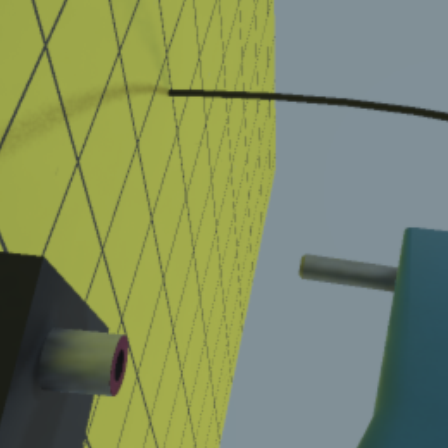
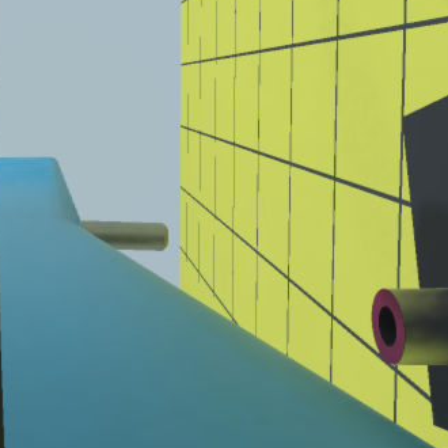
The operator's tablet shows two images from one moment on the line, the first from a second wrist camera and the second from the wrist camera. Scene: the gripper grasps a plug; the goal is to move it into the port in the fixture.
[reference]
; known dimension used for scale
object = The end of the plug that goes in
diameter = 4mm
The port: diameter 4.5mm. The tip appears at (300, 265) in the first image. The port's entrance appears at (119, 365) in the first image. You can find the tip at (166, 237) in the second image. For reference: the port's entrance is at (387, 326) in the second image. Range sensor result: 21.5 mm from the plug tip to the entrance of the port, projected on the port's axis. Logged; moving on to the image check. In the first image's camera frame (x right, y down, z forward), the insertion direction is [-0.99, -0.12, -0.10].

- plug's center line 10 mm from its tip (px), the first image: (362, 274)
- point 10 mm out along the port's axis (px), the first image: (193, 372)
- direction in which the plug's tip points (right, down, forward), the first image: [-0.98, -0.15, -0.12]
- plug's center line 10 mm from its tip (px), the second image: (97, 234)
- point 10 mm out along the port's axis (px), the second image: (298, 326)
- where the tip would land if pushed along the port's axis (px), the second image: (317, 236)
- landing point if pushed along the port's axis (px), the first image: (161, 250)
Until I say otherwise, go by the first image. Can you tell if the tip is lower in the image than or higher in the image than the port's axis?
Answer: higher
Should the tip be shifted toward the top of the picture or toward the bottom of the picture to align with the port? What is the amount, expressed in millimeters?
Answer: down, 17.0 mm
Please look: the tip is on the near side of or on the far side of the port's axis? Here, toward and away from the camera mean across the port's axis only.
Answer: far side
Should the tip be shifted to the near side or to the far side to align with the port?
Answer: near side
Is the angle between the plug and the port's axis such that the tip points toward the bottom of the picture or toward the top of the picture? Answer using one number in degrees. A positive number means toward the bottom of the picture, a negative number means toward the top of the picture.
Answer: -1.9
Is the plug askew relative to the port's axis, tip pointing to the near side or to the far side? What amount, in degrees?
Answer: near side, 1.5 degrees
